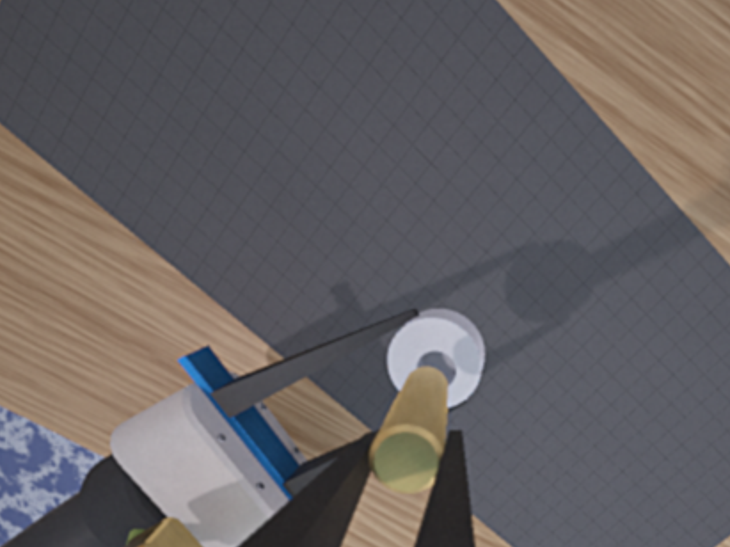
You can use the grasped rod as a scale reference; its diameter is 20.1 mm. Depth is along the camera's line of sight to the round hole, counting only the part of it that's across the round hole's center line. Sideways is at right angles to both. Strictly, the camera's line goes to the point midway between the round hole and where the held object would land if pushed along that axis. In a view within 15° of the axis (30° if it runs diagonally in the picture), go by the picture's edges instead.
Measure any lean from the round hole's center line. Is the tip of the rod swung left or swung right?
It's swung left.
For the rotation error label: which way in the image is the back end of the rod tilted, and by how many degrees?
Right, 2°
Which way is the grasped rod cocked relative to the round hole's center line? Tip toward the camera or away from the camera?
away
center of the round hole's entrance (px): [436, 370]
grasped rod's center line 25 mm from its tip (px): [423, 399]
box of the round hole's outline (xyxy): [416, 350, 456, 389]
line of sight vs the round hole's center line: 20 degrees
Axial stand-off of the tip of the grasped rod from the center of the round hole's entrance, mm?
Hard to tell from this far: roughly 24 to 52 mm. A closer look would help.
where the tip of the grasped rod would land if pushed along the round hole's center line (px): [436, 368]
